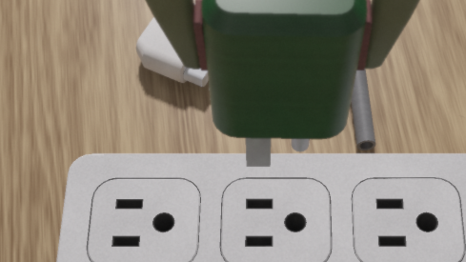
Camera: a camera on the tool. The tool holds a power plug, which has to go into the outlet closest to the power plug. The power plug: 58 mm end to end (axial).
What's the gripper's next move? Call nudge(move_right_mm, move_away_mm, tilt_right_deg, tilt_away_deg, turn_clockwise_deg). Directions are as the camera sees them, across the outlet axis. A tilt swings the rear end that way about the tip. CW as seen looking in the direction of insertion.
nudge(-0.9, -6.3, -2, -1, 0)
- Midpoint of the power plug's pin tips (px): [277, 144]
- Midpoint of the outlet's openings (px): [276, 222]
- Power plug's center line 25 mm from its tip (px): [280, 85]
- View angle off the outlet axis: 26 deg
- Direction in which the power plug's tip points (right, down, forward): [-0.03, 0.41, 0.91]

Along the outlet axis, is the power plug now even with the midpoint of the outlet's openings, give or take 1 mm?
No
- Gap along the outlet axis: 33.6 mm
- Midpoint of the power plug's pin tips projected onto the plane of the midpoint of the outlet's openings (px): [278, 204]
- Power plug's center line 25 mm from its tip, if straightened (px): [277, 86]
